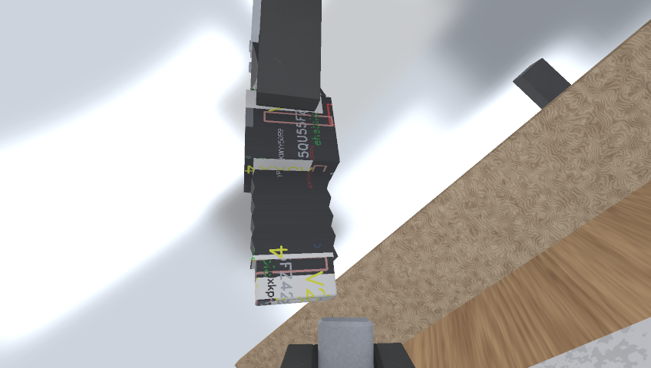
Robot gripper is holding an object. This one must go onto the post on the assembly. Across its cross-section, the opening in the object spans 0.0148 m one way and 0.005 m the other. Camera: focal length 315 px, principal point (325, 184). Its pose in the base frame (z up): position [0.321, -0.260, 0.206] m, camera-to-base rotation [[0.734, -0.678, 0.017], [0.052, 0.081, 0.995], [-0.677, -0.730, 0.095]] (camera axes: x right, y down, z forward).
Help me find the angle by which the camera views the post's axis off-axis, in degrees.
67 degrees

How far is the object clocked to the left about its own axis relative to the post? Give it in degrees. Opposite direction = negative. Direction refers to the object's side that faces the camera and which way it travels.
-19

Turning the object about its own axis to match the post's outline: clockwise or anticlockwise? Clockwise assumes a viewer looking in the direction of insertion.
clockwise

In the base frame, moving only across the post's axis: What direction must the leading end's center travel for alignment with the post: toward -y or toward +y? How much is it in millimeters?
+y, 5.3 mm

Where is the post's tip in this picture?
(345, 319)

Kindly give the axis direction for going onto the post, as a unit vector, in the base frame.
[-0.67, 0.07, -0.74]

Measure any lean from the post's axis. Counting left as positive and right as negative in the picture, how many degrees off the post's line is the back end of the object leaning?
4°

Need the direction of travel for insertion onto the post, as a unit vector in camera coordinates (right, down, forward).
[0.02, 1.00, -0.01]

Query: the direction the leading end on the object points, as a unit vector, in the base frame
[-0.54, -0.37, -0.76]

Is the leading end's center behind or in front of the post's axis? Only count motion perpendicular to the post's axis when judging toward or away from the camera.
in front

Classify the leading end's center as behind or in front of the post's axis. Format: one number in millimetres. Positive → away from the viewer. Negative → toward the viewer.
-4.5

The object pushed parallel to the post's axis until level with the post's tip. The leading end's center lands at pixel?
(295, 328)

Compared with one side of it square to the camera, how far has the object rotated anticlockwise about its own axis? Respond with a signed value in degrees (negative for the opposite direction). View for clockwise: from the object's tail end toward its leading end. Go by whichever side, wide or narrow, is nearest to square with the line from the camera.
9

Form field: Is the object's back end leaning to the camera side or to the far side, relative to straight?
The back end leans 26° to the far side.

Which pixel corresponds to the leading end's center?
(295, 300)

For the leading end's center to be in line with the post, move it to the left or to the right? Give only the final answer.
right

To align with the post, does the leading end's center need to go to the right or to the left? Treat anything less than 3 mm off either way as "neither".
right

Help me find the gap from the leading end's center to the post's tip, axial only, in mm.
6.7 mm
